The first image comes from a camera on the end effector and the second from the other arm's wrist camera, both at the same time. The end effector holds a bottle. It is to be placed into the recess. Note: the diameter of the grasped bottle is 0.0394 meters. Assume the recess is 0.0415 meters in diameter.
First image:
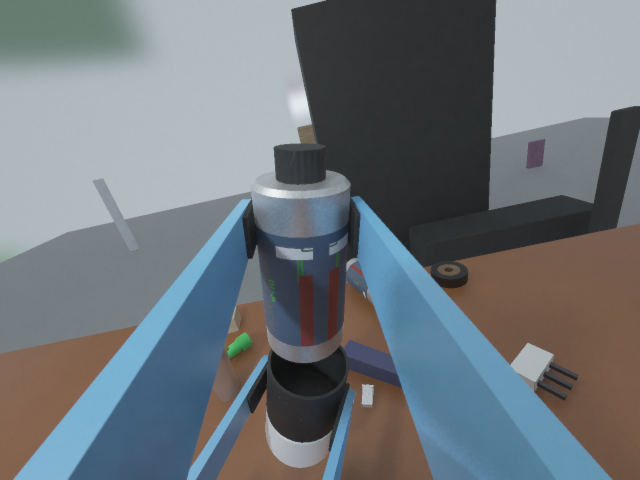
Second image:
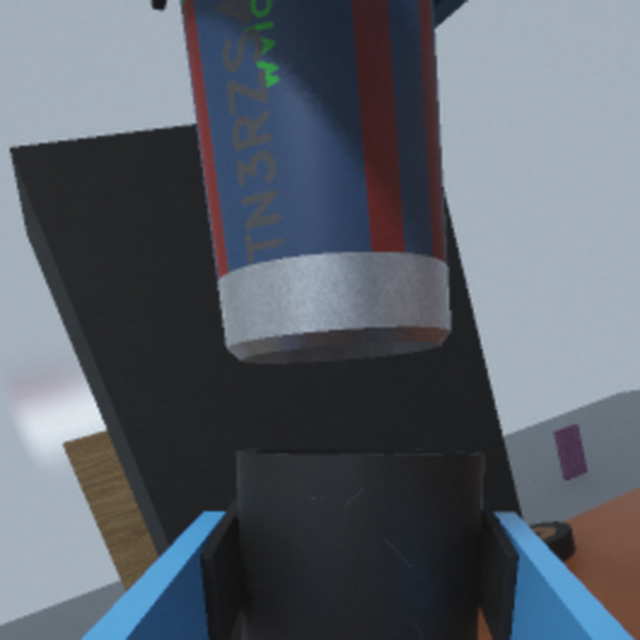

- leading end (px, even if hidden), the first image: (305, 333)
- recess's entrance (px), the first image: (308, 360)
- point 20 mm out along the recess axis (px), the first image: (311, 332)
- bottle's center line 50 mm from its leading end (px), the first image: (303, 250)
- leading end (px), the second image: (341, 353)
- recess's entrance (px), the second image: (361, 451)
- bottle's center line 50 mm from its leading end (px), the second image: (310, 25)
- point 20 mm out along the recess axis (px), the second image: (361, 336)
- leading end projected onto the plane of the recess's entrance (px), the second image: (341, 451)
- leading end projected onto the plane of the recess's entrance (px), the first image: (303, 356)
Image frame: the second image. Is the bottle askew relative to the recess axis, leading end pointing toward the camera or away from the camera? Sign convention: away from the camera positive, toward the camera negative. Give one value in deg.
2.7
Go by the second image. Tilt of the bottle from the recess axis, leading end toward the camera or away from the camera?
away
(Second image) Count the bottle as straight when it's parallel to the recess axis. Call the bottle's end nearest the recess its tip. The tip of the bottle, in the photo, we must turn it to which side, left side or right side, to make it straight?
left
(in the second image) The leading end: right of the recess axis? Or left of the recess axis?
left
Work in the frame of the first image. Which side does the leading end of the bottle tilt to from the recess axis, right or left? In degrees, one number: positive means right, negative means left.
5.7
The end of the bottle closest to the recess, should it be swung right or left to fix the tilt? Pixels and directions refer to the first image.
It should be swung left.
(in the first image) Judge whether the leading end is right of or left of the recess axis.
left
